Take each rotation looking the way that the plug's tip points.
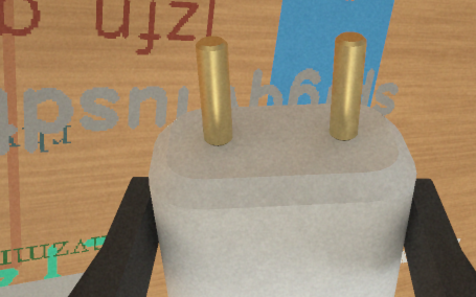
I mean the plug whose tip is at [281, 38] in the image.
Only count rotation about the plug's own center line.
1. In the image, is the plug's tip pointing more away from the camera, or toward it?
toward

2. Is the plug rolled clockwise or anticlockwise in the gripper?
clockwise
